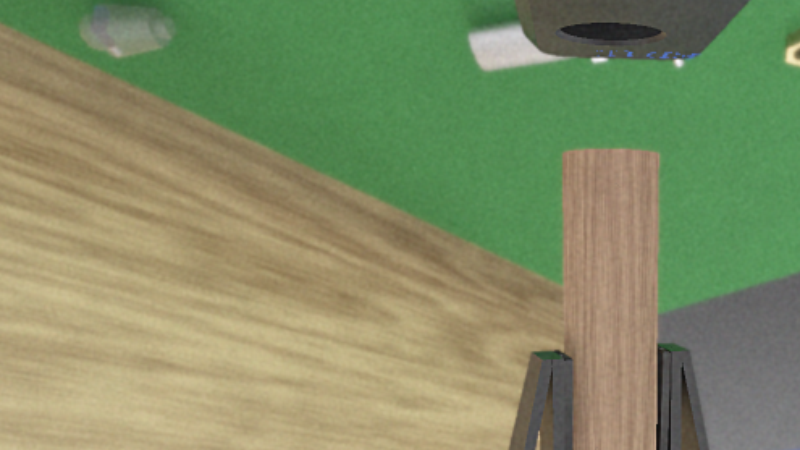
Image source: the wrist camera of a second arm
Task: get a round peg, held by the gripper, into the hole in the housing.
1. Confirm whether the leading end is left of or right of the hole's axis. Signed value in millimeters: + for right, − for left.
0.1
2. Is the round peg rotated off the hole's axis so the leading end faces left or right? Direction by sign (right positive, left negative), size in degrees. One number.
-1
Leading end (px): (610, 153)
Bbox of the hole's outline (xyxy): [560, 23, 661, 44]
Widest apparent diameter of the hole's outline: 101 px
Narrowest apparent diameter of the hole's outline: 21 px
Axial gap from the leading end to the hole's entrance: 14.9 mm
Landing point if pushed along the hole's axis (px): (612, 35)
